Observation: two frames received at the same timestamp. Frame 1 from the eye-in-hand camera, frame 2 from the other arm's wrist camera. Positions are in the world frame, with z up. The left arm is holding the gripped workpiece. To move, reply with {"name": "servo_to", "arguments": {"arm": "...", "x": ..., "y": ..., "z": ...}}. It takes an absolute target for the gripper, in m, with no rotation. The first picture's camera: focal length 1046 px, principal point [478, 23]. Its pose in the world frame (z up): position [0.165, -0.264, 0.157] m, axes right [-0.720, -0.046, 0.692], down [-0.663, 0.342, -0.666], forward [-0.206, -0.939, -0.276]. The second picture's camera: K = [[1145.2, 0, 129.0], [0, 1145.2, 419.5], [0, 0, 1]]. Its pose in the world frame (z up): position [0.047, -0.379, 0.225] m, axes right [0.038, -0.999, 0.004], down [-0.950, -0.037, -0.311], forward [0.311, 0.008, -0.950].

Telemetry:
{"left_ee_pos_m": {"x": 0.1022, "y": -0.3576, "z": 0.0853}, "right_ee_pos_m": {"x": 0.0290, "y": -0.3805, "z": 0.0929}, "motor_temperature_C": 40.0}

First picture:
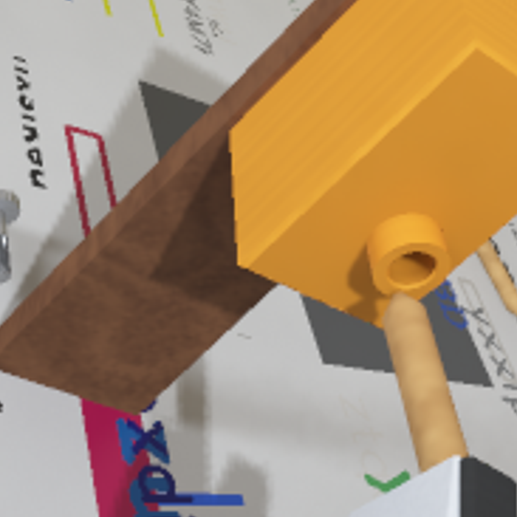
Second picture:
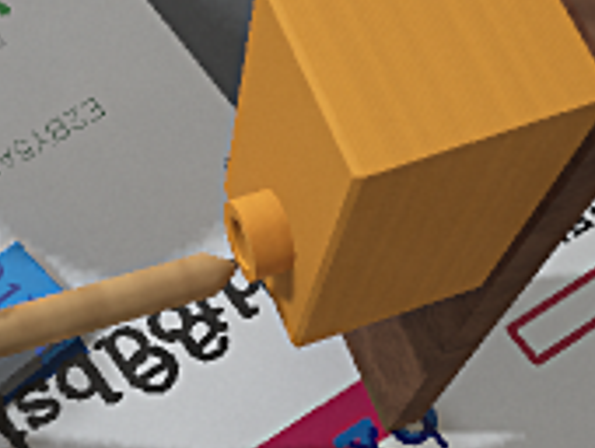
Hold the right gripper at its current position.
{"name": "servo_to", "arguments": {"arm": "right", "x": 0.0290, "y": -0.3805, "z": 0.0929}}
